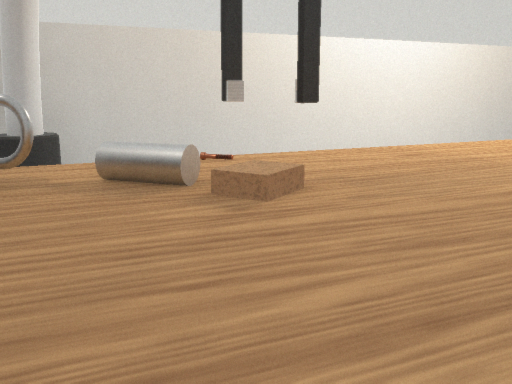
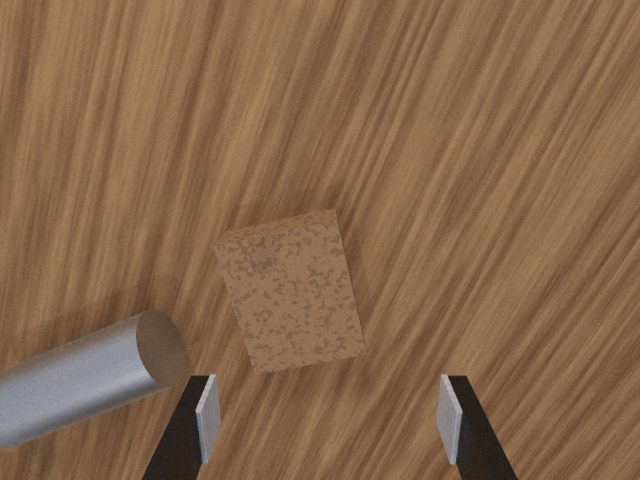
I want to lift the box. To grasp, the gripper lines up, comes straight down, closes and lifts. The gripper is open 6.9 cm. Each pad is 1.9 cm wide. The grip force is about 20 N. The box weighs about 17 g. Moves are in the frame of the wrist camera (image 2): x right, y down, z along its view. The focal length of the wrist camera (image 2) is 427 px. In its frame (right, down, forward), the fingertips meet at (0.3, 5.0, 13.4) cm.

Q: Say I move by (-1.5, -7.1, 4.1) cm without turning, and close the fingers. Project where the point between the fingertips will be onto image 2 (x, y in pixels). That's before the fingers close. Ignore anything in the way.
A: (290, 188)

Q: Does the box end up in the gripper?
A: No.

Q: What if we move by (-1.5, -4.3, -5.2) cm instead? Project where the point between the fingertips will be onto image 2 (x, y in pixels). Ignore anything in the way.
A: (254, 276)

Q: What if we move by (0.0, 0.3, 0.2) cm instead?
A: (328, 405)

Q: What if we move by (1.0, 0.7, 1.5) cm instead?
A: (357, 403)
